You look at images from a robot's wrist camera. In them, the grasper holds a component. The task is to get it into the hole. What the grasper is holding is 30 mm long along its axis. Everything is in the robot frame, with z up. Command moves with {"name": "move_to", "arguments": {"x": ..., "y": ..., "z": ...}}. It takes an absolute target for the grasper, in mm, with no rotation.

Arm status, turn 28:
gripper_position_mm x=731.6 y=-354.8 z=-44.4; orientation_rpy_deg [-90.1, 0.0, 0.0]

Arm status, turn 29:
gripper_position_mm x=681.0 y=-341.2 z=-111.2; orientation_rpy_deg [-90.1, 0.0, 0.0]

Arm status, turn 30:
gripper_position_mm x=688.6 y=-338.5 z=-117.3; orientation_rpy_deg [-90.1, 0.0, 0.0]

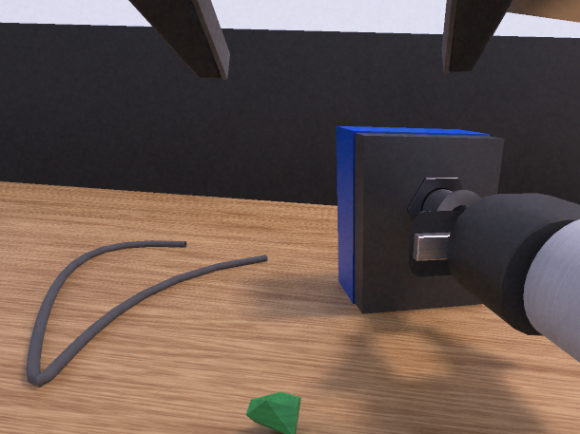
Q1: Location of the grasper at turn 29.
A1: x=681.0 y=-341.2 z=-111.2
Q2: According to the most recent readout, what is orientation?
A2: [-90.1, 0.0, 0.0]
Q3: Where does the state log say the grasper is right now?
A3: x=688.6 y=-338.5 z=-117.3
